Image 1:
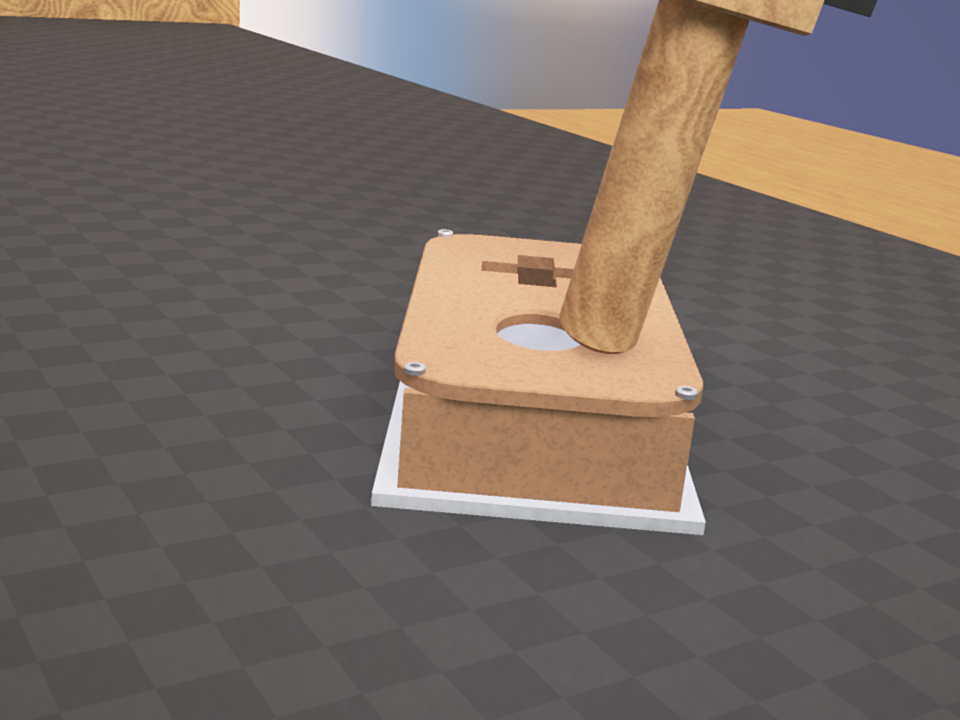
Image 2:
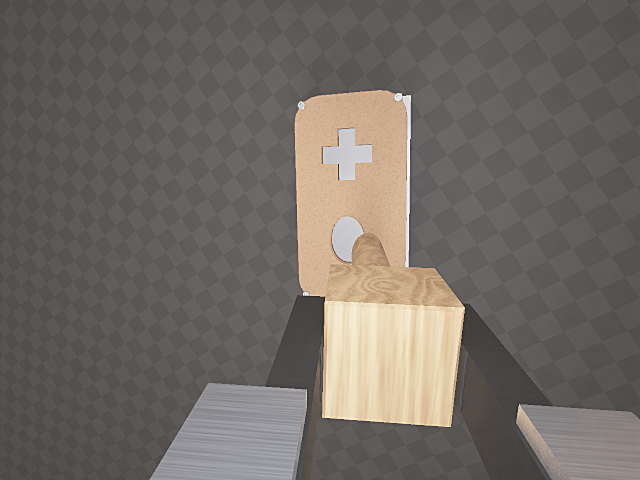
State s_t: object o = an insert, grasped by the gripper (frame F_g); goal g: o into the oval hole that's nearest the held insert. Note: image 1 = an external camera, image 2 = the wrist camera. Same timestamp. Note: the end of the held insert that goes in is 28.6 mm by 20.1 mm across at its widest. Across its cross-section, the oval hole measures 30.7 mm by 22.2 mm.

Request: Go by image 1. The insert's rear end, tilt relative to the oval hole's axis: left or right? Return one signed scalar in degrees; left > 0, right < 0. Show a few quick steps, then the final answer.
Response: Leading end at (597, 330)
50 mm back along its center line: (661, 137)
If it were straight, that would be at (622, 126)
The difference has a component of 39.6 px right
At about 4.37 px/mm, that's 39.6 / 4.37 = 9.1 mm
Its rear end leans asin(9.1 / 50) = 10° that way, so its leading end points left
=> -10

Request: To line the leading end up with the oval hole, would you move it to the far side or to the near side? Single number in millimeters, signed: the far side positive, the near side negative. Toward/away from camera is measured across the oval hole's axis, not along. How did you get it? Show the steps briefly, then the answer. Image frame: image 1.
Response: Image 1: leading end at (597, 330), oval hole at (540, 328)
Image 2: leading end at (367, 254), oval hole at (347, 240)
Let g be the gap along the axis, d the offset away from image 1's camera, and s the offset to the right in image 1
s ≈ 14.1 mm
In image 1 it looks 1.0 mm out along the axis: 0.95 g + 0.31 d - 0.01 s = 1.0
In image 2 it looks -3.4 mm out along the axis: 0.24 g - 0.71 d - 0.66 s = -3.4
Solving: g = 3.5 mm, d = -7.1 mm
=> 7.1

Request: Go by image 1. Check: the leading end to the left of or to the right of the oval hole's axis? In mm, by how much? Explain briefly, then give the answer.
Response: Leading end at (597, 330), oval hole at (540, 328)
Gap along the axis ≈ 3.4 mm
Pushed straight in, it lands at (595, 344)
Its miss has a component of 56.8 px right
Scale that way ≈ 4.02 px/mm
Offset = 56.8 / 4.02 = 14.1 mm
=> 14.1 mm right

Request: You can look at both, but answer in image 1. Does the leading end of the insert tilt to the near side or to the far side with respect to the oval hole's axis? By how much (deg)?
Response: 4° to the far side

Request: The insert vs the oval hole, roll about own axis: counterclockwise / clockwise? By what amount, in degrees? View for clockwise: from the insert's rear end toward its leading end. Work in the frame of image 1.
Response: 3° clockwise

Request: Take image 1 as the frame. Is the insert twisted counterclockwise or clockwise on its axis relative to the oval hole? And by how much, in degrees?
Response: 3° clockwise

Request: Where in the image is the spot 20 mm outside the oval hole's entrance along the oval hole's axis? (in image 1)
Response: (548, 252)

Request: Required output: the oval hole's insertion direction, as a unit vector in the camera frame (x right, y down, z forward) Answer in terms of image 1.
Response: [-0.08, 0.94, 0.34]

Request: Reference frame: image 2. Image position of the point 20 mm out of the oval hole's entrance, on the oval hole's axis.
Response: (341, 245)

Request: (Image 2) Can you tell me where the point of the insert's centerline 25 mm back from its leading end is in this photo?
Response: (369, 266)

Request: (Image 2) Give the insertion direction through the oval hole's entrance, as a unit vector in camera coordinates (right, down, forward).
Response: [0.25, -0.13, 0.96]

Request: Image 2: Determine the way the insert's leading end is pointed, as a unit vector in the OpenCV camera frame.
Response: [0.08, -0.21, 0.97]

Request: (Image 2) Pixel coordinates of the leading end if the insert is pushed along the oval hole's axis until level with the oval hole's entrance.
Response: (367, 252)
